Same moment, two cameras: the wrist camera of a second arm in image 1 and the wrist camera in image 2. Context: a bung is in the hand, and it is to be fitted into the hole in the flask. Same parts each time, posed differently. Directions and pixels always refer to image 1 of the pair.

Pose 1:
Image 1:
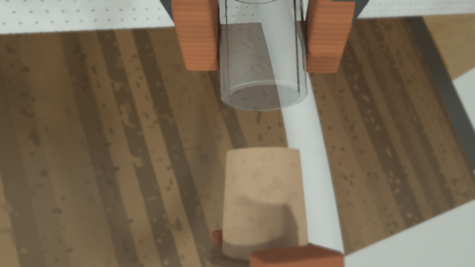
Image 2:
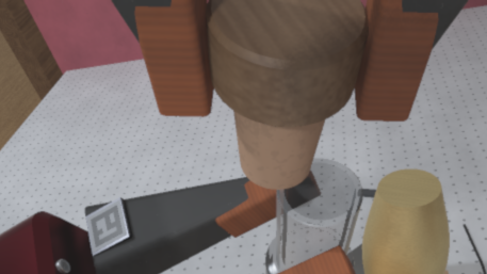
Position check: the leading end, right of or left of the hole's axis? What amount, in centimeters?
left, 0.1 cm

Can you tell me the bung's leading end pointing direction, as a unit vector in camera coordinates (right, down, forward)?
[-0.02, -1.00, -0.01]

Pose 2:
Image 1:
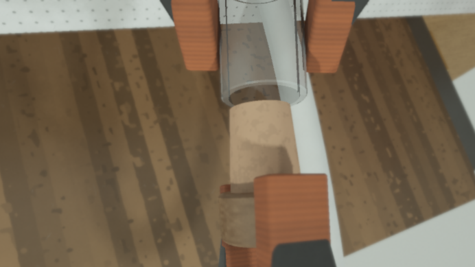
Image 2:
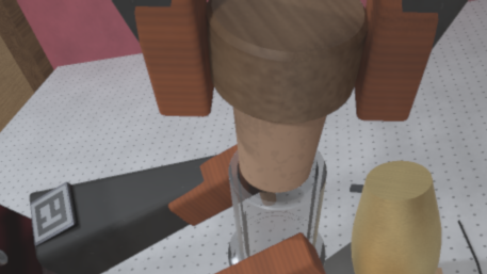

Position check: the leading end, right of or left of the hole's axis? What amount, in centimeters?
left, 0.1 cm

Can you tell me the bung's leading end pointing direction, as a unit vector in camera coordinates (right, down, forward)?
[-0.08, -1.00, -0.03]
